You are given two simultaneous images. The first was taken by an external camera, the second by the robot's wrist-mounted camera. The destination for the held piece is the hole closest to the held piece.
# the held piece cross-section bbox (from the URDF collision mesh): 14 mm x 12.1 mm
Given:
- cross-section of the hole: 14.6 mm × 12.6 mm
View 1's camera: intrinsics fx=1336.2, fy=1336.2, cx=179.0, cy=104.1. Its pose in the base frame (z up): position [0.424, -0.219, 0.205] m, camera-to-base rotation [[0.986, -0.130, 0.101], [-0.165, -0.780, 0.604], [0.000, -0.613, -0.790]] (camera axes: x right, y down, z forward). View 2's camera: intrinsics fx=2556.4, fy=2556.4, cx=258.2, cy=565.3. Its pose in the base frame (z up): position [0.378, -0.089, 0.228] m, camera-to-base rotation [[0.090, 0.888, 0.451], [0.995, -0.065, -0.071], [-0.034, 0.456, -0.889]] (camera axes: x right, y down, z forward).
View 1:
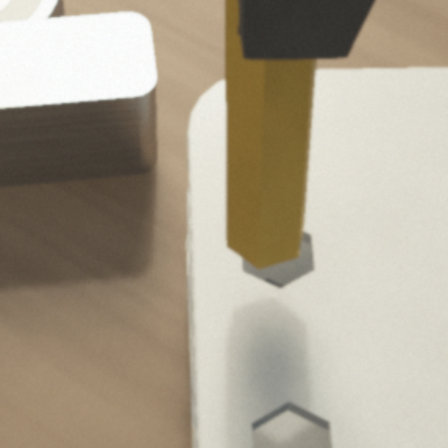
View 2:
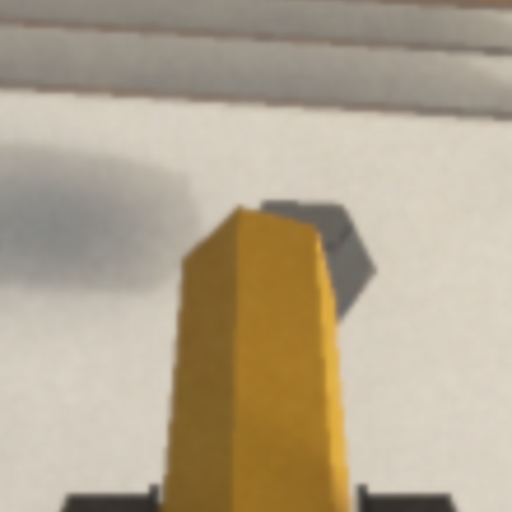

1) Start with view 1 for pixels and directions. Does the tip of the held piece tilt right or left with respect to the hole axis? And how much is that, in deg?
2.0° right
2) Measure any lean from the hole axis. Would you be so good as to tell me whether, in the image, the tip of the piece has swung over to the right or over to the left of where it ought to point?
It has swung 2.0° over to the right.
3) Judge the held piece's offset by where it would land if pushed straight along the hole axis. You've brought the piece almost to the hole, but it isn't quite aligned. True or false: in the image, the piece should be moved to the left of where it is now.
False
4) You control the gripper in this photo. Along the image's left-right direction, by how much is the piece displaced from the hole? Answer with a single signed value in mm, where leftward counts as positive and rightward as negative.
+2.3 mm
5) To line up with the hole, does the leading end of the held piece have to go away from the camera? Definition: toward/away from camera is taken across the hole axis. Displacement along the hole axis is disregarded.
Yes
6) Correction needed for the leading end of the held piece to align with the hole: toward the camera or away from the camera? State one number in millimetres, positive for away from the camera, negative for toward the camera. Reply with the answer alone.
4.0
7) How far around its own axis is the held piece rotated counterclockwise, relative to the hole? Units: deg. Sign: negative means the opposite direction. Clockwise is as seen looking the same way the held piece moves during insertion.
-12.8
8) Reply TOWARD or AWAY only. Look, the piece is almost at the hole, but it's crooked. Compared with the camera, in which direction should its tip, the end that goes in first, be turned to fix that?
AWAY
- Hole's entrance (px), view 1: (277, 252)
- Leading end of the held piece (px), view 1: (265, 234)
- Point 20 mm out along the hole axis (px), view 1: (284, 188)
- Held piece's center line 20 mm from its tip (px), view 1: (268, 162)
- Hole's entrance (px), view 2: (299, 266)
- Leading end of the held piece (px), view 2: (258, 279)
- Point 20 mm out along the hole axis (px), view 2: (295, 347)
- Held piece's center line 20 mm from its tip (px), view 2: (258, 360)
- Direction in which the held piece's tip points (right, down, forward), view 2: [0.00, -0.43, 0.90]
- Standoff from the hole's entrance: 11.6 mm
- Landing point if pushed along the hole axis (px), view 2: (263, 234)
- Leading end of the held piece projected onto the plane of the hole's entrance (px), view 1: (262, 270)
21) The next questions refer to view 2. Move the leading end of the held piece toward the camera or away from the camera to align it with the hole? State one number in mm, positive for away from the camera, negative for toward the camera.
2.8
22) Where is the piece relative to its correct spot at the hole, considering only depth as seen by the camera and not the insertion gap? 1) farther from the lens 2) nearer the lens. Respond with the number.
2
